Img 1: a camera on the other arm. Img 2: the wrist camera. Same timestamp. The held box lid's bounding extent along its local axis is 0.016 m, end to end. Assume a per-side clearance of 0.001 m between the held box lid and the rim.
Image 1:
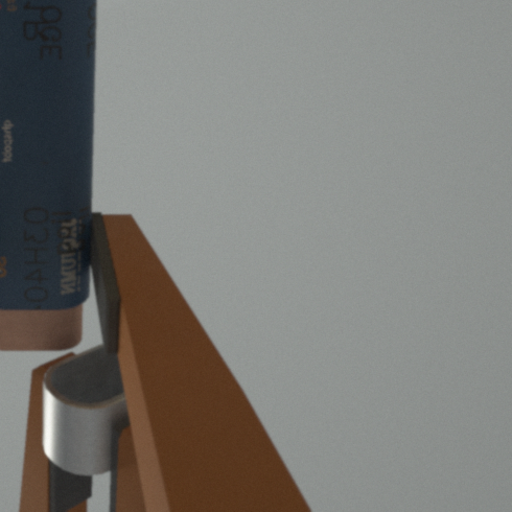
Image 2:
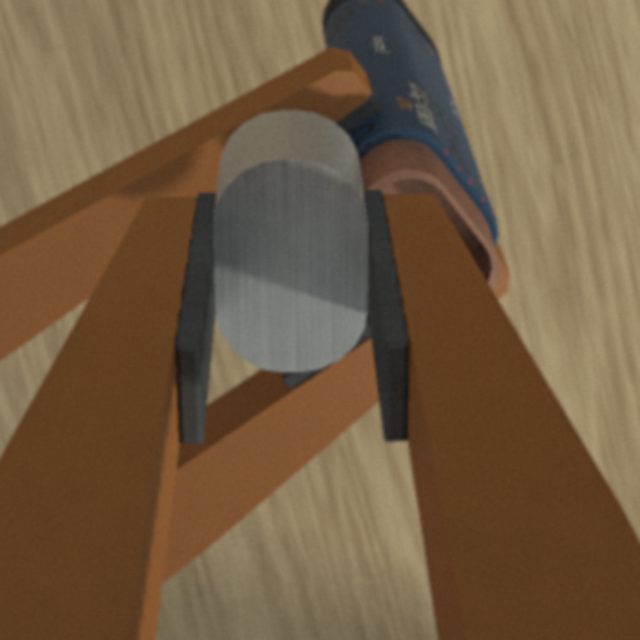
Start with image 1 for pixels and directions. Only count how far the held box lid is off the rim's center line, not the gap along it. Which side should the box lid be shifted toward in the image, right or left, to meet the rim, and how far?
Left, 16 mm
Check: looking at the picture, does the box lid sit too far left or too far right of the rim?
Too far right
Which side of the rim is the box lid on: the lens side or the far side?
the lens side
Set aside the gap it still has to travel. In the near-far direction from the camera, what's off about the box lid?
It's too near the camera.
